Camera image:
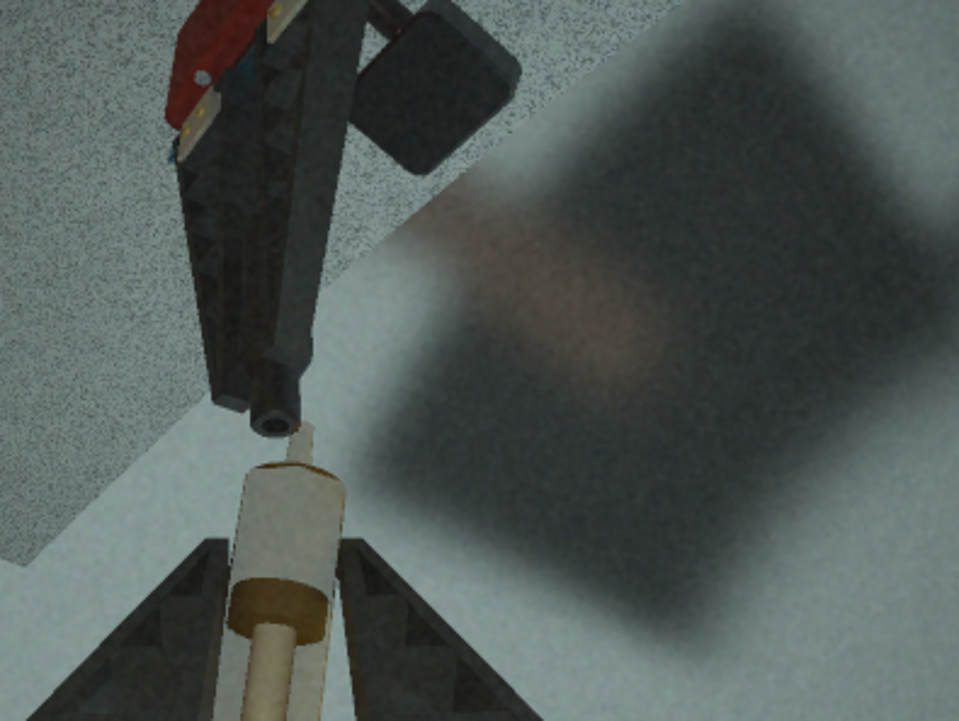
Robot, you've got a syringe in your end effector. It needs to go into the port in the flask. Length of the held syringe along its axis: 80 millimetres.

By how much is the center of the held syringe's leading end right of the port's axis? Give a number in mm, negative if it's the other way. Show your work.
Tip at [303, 426], port at [275, 426]
Gap along the axis ≈ 1.4 mm
Pushed straight in, it lands at [303, 420]
Its miss has a component of 27.9 px right
Scale that way ≈ 5.49 px/mm
Offset = 27.9 / 5.49 = 5.1 mm
Answer: 5.1
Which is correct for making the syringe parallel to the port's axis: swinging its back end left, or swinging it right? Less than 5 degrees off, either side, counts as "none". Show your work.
Tip at [303, 426]
50 mm back along its center line: [266, 698]
If it were straight, that would be at [307, 699]
The difference has a component of 41.0 px left
At about 6.35 px/mm, that's 41.0 / 6.35 = 6.5 mm
Its back end leans asin(6.5 / 50) = 7° that way, so its tip points right
Answer: right
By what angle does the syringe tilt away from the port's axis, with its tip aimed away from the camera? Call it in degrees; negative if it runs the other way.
-1
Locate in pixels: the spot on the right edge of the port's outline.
[289, 426]
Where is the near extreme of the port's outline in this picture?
[275, 418]
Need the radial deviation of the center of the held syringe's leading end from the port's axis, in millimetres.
5.5
